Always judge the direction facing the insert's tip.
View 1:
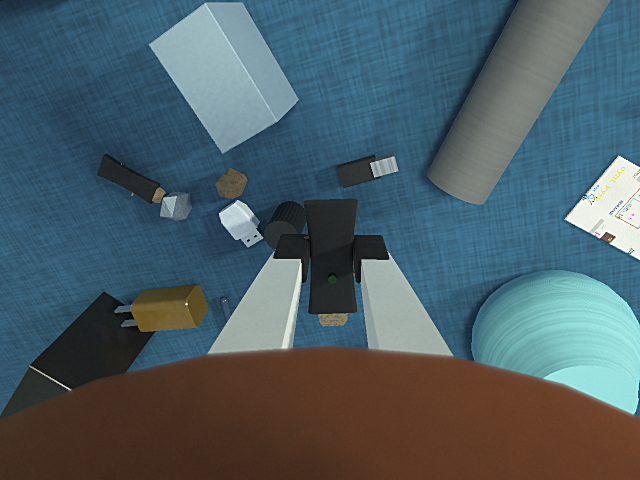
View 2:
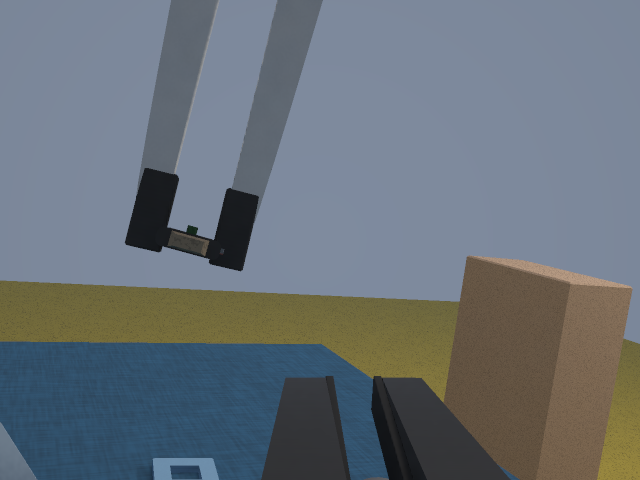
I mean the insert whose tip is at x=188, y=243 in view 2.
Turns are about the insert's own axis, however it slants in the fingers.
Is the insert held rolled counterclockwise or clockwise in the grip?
clockwise
